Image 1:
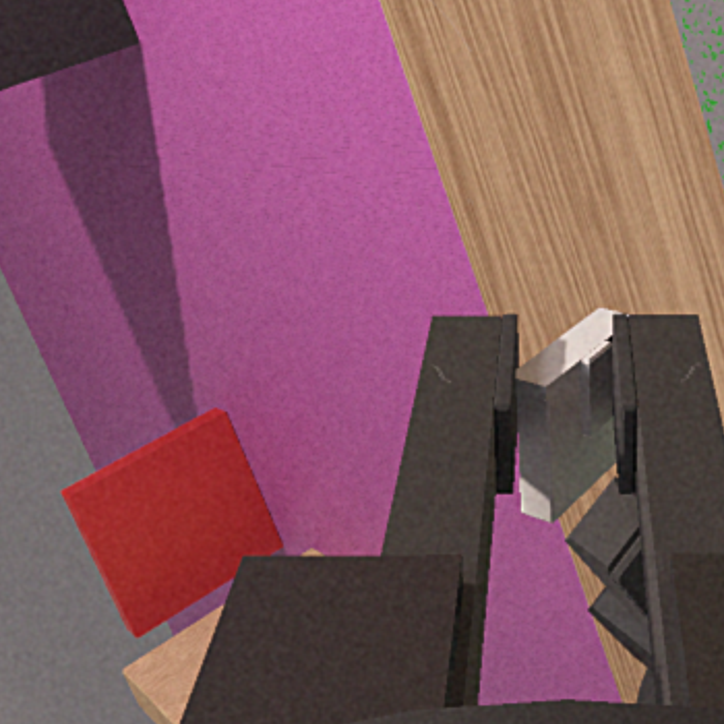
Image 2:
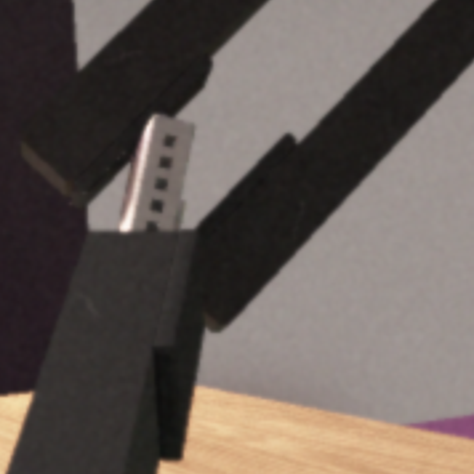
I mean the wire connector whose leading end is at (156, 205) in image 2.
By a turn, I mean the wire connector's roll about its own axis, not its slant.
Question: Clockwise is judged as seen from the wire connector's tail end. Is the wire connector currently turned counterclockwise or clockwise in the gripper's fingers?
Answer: Clockwise

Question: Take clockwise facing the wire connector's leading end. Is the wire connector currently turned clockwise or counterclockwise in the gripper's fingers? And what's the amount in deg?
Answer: Counterclockwise, 32 degrees

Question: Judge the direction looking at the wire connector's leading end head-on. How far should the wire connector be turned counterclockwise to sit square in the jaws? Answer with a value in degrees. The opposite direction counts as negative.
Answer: -32

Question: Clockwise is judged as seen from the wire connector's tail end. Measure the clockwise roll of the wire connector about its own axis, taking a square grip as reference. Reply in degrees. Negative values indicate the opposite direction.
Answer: 32
